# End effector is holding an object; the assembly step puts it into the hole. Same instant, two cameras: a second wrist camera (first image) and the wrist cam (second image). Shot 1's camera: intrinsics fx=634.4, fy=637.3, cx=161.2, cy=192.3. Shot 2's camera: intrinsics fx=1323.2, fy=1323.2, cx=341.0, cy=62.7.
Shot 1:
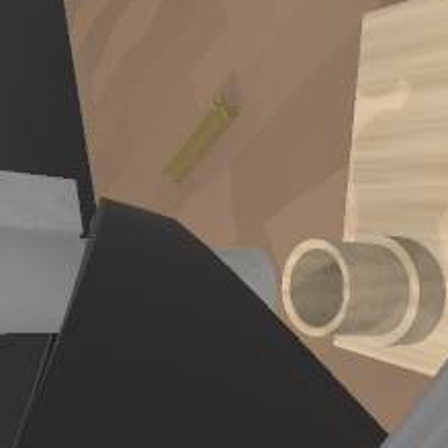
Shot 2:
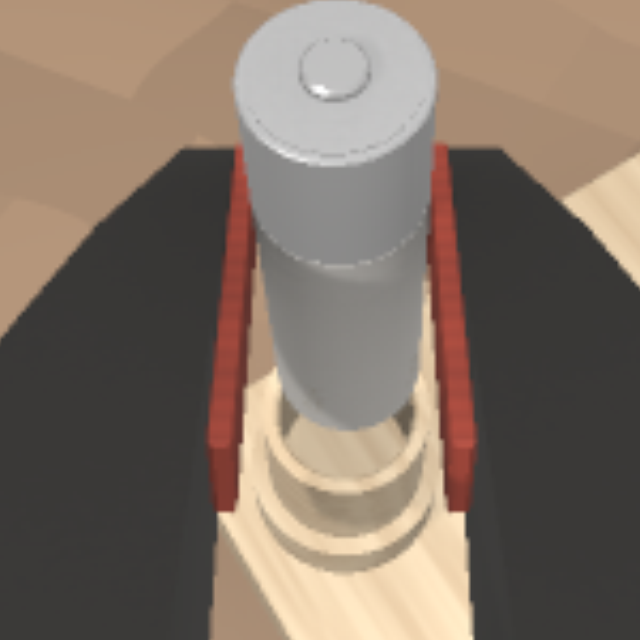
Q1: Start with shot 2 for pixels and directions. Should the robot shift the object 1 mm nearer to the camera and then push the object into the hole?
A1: No. That move goes the wrong way. Shift the object 1 mm further from the camera. Then guide it straight in.
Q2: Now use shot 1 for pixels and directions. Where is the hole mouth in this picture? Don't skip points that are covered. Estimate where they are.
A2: (313, 287)
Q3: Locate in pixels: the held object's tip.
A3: (253, 287)
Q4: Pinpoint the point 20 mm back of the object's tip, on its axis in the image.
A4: (155, 286)
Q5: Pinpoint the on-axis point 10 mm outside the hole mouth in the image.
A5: (273, 285)
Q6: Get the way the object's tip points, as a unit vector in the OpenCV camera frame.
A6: [0.87, 0.09, 0.48]
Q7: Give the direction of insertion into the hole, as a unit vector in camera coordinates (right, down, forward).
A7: [0.86, 0.10, 0.49]
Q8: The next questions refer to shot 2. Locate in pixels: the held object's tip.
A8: (348, 362)
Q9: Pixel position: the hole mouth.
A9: (345, 409)
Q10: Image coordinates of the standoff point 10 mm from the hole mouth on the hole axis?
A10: (346, 373)
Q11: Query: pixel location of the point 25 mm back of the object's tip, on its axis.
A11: (342, 245)
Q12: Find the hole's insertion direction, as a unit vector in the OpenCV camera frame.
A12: [0.00, 0.58, 0.81]
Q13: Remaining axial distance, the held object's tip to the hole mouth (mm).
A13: 16 mm
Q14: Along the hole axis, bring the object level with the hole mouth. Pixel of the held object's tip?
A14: (347, 418)
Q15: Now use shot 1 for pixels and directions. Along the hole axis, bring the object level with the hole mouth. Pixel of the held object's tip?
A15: (317, 290)
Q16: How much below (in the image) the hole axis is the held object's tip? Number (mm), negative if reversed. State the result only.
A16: +1
